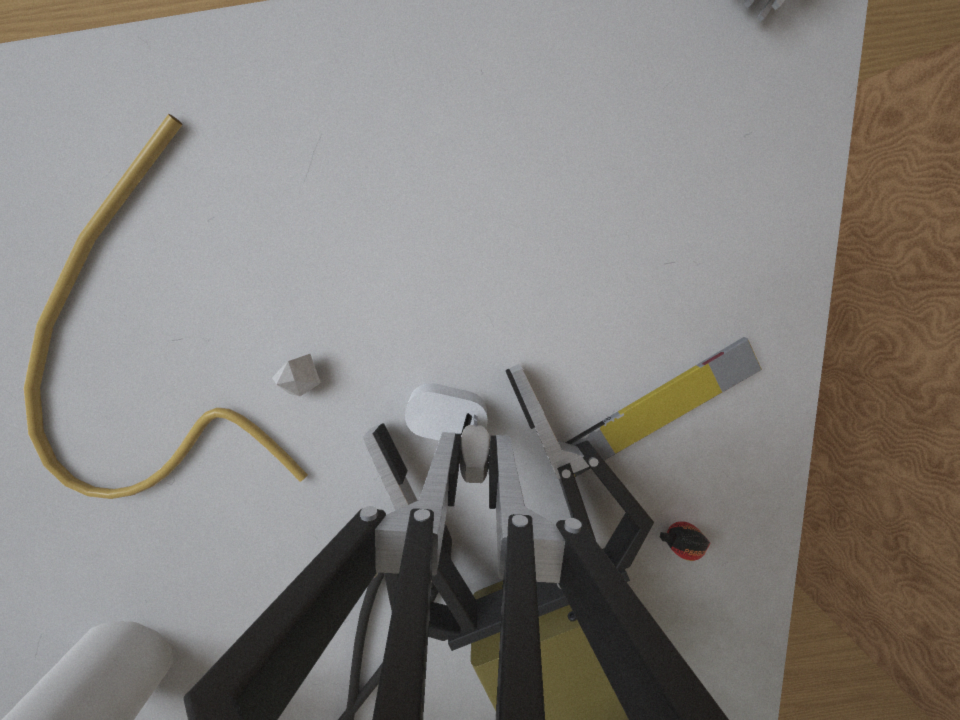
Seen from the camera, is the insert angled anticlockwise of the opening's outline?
Yes

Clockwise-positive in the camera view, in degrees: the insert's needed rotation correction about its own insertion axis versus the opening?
12°

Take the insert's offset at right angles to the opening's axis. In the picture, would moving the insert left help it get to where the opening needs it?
Yes

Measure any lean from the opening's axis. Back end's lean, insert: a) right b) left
b

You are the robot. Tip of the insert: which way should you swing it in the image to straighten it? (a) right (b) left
b

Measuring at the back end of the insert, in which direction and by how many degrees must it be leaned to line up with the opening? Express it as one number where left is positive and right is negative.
-2°
